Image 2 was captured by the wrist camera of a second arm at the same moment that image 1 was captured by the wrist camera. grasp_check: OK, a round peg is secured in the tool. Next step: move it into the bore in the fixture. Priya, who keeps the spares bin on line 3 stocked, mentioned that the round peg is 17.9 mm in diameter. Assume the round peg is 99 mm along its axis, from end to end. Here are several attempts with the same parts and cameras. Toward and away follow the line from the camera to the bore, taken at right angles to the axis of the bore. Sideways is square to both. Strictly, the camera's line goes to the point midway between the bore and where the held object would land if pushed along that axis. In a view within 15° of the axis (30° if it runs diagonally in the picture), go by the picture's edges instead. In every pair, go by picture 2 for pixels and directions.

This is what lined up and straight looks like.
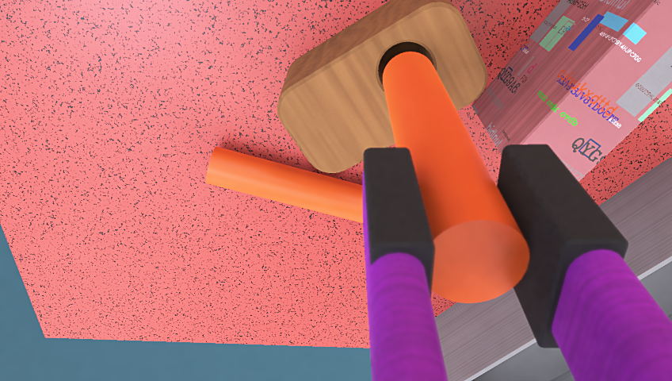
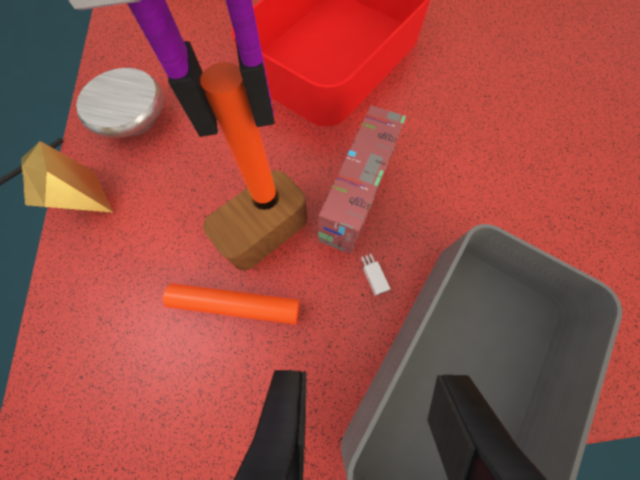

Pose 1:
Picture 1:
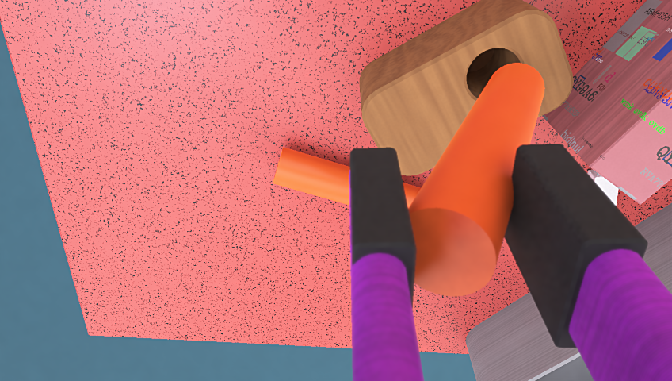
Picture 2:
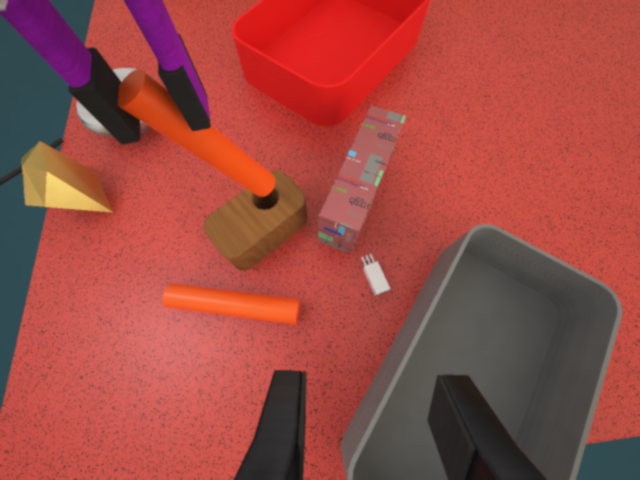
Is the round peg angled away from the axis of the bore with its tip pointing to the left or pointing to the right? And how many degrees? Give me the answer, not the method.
right, 23.3°
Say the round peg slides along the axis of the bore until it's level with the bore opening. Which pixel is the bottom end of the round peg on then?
[268, 196]
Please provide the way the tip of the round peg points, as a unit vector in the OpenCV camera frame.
[0.42, 0.29, 0.86]
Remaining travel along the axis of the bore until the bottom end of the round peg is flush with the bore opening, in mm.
17 mm
